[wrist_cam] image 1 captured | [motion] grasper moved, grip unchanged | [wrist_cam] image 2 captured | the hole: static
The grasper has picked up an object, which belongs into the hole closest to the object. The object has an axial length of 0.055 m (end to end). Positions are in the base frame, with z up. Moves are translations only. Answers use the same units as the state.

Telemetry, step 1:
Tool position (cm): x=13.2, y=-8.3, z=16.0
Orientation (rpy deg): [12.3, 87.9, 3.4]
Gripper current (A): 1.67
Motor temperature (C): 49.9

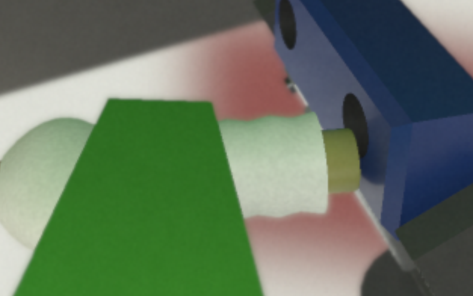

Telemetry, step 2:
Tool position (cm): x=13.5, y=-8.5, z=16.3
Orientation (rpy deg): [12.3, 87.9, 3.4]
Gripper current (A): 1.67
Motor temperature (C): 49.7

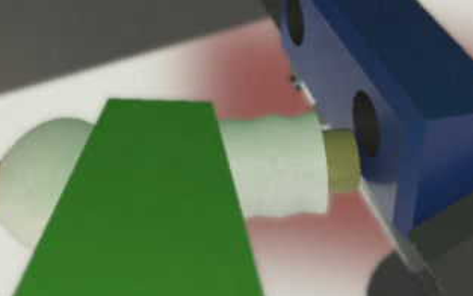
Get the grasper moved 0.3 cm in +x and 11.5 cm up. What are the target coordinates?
x=13.8, y=-8.5, z=27.8

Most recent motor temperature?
49.7 C
